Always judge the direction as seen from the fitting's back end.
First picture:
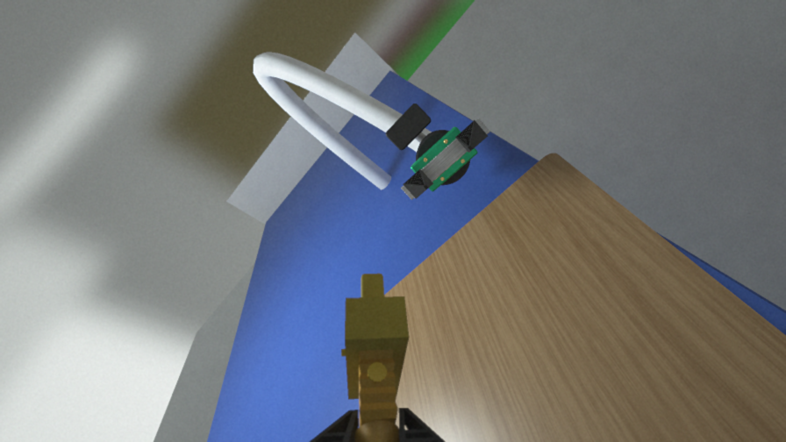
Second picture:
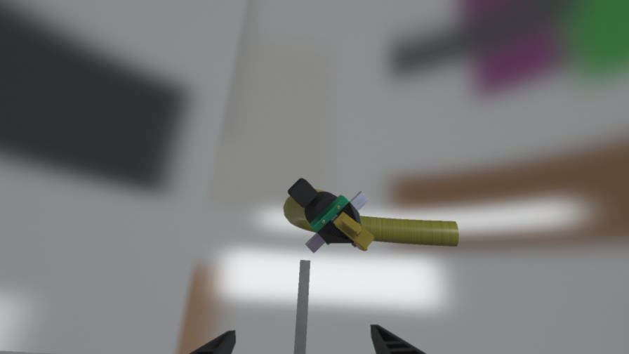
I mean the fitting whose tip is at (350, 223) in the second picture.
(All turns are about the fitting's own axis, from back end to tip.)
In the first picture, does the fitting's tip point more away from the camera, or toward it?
away

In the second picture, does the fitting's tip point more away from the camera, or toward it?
toward

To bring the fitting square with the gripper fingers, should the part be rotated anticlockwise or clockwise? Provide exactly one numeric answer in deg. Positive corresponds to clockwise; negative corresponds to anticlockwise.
-6
